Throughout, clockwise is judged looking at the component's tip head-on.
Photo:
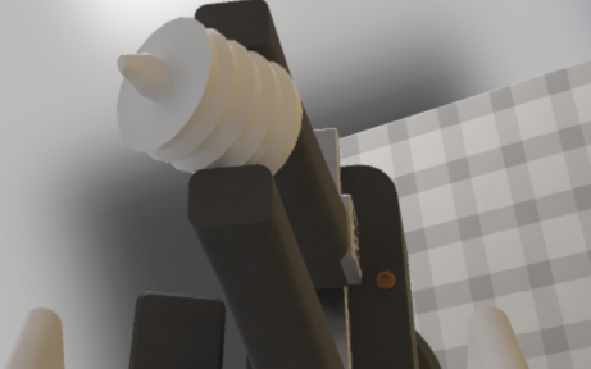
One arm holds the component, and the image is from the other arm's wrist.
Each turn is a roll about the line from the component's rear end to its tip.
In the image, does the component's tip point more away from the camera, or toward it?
Toward
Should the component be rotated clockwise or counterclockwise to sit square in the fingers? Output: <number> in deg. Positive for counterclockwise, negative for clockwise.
-17
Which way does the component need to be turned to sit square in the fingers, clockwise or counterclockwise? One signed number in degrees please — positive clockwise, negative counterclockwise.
17
